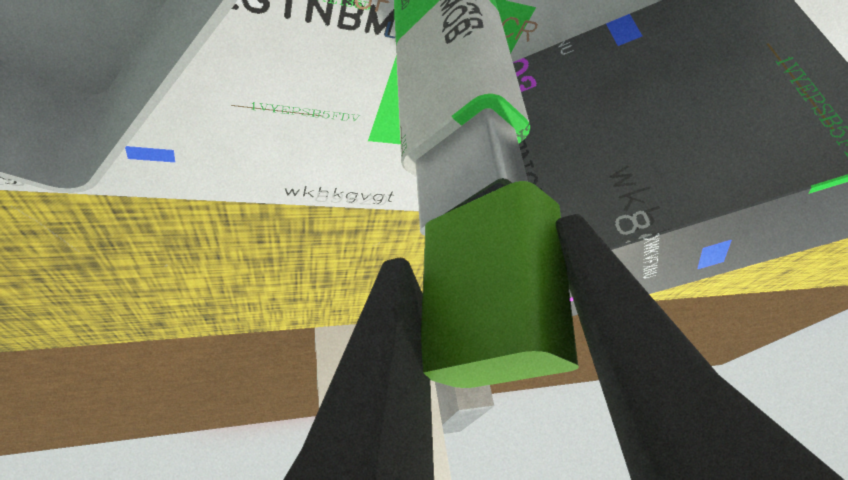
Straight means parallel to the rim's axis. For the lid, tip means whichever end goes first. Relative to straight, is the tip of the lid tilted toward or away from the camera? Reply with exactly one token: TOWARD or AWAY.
TOWARD
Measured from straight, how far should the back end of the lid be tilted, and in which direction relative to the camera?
5.8°, toward the camera
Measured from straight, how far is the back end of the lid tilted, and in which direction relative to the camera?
5.8°, away from the camera
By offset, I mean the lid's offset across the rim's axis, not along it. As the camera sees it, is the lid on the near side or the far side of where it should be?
the near side
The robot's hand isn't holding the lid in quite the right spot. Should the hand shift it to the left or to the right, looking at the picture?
It should shift it to the left.
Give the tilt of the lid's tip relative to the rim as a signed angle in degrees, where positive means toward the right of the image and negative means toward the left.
+6.6°
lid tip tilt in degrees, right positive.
6.6
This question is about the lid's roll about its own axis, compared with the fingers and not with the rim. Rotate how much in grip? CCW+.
-27.2°
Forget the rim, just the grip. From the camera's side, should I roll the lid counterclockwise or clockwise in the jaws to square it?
clockwise
